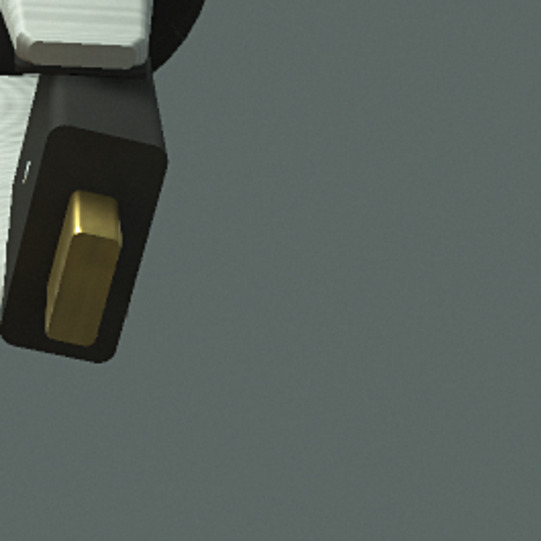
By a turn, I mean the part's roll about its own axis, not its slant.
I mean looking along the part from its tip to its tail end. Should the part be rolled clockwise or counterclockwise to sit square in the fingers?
Counterclockwise

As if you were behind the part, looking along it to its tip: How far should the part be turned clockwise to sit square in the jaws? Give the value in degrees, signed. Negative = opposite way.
11
